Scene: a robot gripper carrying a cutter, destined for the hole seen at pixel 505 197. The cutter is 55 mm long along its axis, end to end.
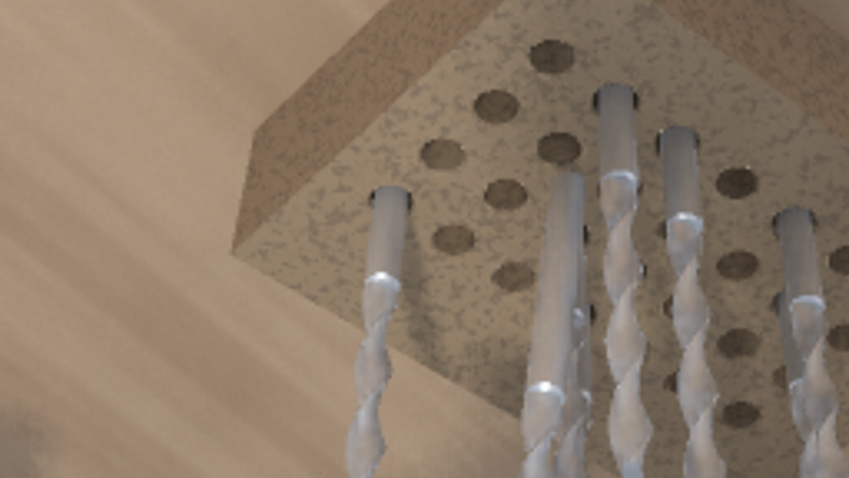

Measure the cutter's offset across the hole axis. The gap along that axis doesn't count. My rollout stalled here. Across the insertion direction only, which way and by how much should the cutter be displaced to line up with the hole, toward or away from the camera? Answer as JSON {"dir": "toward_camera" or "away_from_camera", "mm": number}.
{"dir": "away_from_camera", "mm": 7.9}
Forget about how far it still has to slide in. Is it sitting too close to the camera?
Yes
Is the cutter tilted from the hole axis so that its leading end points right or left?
Right
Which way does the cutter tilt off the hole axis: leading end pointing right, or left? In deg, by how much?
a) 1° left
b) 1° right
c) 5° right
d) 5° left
c
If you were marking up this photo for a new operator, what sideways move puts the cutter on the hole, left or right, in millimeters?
Left, 5.8 mm
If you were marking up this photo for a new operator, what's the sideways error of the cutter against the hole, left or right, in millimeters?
Right, 5.8 mm
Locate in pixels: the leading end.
(569, 182)
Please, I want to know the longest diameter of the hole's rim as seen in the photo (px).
43 px
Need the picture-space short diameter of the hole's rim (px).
32 px
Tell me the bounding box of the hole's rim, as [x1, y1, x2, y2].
[484, 181, 527, 213]
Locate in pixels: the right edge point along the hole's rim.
(527, 197)
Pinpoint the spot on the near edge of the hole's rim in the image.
(505, 181)
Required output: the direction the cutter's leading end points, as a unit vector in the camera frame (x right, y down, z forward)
[0.07, -0.57, 0.82]
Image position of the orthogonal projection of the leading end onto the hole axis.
(504, 246)
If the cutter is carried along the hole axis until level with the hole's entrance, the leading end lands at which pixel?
(568, 133)
